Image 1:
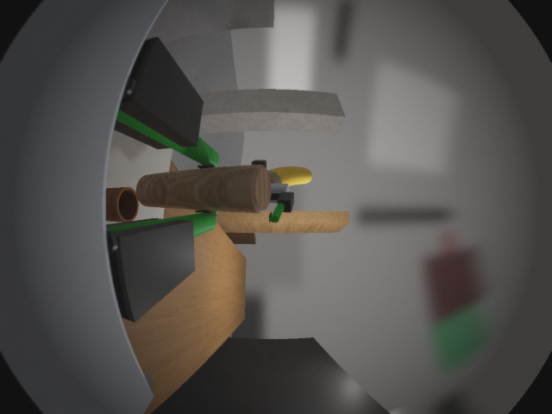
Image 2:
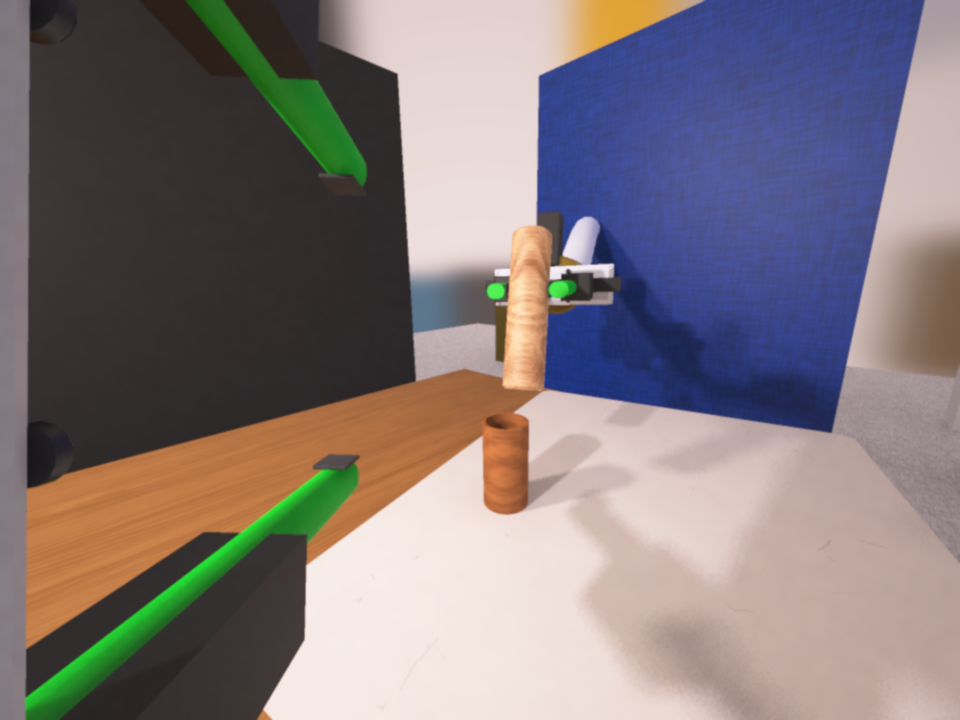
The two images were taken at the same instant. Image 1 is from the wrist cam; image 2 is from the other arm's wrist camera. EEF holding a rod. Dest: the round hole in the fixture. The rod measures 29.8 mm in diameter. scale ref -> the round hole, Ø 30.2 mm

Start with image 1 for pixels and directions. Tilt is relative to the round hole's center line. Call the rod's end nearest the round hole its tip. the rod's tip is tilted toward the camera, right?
no

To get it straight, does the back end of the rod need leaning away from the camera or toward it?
Away from the camera

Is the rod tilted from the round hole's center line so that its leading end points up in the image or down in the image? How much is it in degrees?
Up, 1°

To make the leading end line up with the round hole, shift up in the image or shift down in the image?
Down

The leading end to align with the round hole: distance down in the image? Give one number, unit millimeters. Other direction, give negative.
13.1
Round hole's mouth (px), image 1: [128, 204]
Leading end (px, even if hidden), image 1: [147, 190]
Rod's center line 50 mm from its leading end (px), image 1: [182, 189]
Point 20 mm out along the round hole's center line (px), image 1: [142, 204]
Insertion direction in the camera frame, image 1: [-1.00, -0.01, -0.02]
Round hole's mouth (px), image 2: [505, 421]
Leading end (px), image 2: [522, 389]
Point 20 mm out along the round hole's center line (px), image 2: [505, 395]
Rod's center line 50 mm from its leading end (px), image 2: [527, 321]
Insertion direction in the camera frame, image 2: [0.02, 0.97, 0.23]
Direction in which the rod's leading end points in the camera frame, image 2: [-0.07, 0.99, -0.09]
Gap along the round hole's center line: 26.0 mm
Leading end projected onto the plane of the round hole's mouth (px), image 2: [522, 423]
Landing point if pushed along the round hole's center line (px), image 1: [128, 191]
